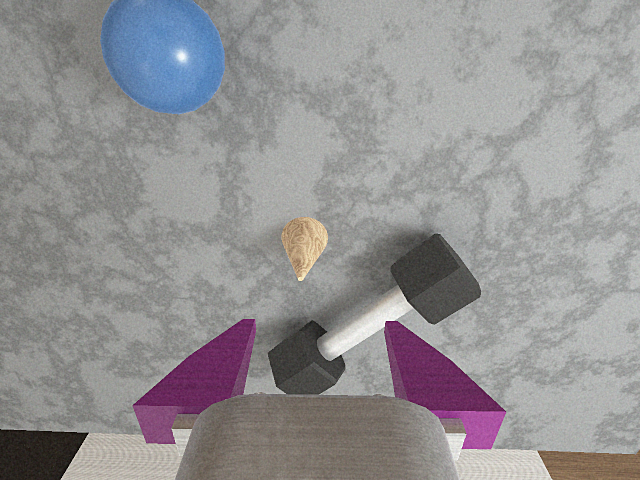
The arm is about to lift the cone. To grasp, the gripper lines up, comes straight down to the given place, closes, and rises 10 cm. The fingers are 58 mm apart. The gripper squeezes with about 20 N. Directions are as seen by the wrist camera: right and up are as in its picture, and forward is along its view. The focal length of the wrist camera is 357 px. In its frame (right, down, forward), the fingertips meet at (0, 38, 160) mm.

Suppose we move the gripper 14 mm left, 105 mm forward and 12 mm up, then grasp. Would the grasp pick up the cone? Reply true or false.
true

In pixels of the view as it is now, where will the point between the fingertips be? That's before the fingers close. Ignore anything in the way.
(301, 275)

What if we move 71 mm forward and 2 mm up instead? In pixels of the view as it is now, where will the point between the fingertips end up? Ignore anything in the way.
(320, 296)

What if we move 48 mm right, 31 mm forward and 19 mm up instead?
(409, 275)

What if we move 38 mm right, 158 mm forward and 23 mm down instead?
(362, 309)

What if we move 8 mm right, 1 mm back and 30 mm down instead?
(337, 391)

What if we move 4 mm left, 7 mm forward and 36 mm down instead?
(312, 399)

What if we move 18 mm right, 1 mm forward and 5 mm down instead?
(360, 336)

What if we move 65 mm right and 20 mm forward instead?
(449, 315)

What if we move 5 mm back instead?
(320, 327)
